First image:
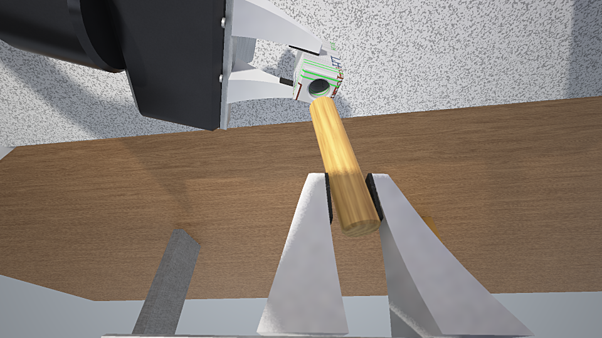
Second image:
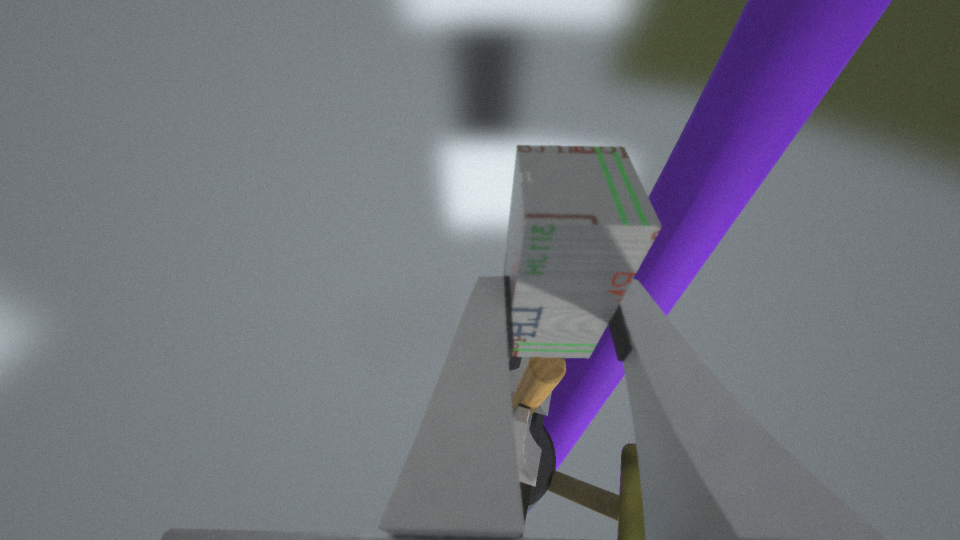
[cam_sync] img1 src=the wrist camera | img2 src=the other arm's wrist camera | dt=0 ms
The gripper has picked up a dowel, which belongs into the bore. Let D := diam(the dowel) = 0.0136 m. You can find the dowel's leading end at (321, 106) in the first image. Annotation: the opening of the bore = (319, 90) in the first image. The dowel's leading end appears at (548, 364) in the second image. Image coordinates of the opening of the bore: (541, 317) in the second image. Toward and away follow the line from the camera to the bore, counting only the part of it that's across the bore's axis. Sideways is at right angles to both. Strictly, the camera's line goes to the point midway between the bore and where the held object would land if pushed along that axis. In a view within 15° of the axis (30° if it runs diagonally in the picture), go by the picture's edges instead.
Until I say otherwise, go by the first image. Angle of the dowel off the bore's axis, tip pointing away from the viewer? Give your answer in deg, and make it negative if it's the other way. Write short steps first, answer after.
If it were straight, the dowel would be seen about 35° from end-on
It's seen about 40° from end-on
Its tail end leans 40 - 35 = 5° away from the viewer, so its tip points toward the viewer
Answer: -5
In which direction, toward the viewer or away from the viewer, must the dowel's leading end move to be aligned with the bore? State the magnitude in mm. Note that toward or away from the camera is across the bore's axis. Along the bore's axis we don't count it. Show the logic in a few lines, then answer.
The first image: tip at (321, 106), bore at (319, 90)
The second image: tip at (548, 364), bore at (541, 317)
Let g be the gap along the axis, d the offset away from the first image's camera, and s the offset to the right in the first image
s ≈ 0.4 mm
In the first image it looks 8.3 mm out along the axis: 0.52 g + 0.86 d = 8.3
In the second image it looks 15.6 mm out along the axis: 0.56 g - 0.11 d - 0.82 s = 15.6
Solving: g = 27.1 mm, d = -6.7 mm
Answer: 6.7 mm away
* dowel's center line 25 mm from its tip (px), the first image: (332, 139)
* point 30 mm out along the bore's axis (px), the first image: (322, 119)
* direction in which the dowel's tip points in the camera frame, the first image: [-0.13, -0.78, 0.61]
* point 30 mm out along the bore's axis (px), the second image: (529, 360)
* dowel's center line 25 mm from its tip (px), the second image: (537, 381)
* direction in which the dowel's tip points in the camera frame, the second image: [0.01, -0.53, -0.85]
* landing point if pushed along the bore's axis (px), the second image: (562, 325)
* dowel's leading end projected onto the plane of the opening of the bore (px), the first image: (318, 80)
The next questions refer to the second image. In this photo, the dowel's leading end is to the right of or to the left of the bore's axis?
right
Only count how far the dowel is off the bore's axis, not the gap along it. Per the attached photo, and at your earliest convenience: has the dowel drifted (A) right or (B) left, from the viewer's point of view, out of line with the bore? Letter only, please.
A
